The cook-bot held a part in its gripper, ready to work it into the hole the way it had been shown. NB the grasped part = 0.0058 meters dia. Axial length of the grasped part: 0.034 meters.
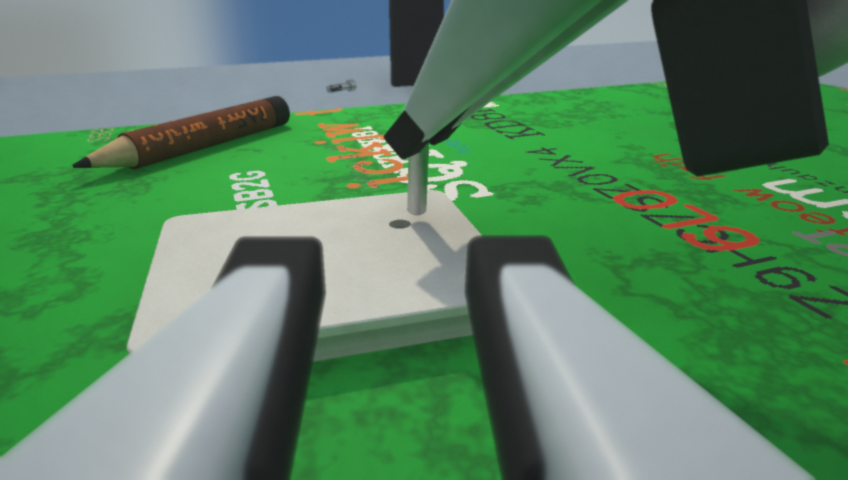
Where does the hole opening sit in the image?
[399, 224]

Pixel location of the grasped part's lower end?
[416, 212]

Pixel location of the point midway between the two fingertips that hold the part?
[416, 138]

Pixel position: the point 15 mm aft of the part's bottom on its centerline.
[418, 165]

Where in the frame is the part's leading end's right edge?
[423, 212]

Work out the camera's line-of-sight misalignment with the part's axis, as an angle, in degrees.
64 deg

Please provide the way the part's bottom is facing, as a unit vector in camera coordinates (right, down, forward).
[-0.03, 0.88, 0.47]

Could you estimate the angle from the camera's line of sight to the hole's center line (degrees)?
66 deg

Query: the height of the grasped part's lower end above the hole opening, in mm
2.8 mm

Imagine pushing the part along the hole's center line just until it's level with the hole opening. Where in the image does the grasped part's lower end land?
[416, 220]

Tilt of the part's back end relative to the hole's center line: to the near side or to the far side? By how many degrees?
near side, 3 deg

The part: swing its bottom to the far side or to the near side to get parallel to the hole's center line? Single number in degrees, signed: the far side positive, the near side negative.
-3

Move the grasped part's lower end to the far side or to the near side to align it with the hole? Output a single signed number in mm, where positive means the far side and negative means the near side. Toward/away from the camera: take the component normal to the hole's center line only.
-2.2

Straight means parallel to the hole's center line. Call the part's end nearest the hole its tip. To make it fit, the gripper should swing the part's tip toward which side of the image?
Right

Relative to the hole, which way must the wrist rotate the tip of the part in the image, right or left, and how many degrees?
Right, 2 degrees
